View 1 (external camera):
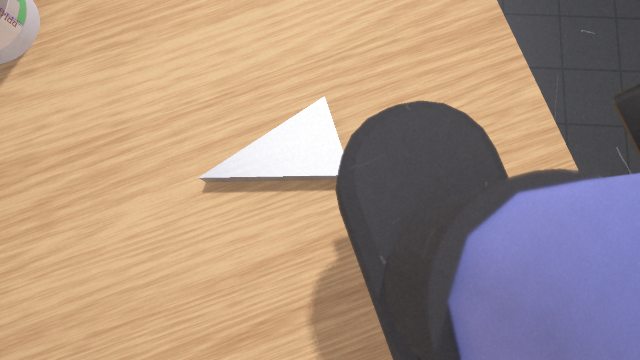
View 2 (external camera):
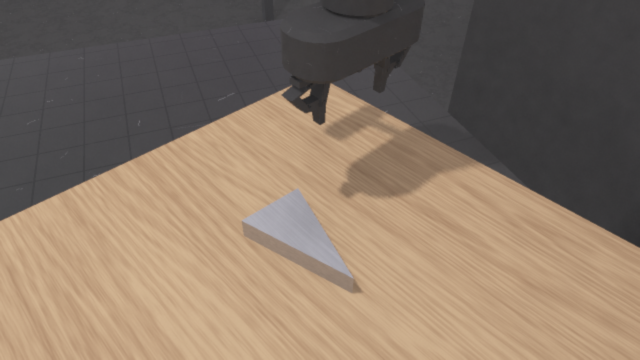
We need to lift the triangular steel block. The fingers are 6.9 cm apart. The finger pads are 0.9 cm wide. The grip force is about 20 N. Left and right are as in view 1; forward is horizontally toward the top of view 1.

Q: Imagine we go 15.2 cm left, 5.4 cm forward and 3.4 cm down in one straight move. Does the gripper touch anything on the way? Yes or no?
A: No
